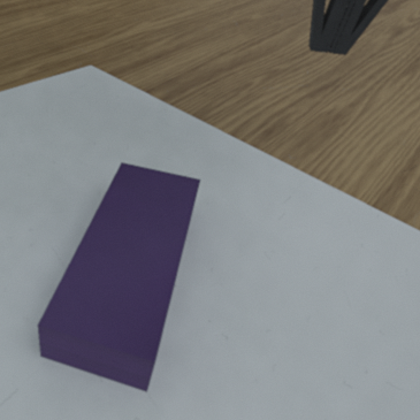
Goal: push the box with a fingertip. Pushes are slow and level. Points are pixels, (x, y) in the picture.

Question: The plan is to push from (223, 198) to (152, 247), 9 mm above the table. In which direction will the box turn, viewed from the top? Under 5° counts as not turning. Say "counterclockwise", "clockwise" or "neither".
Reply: counterclockwise
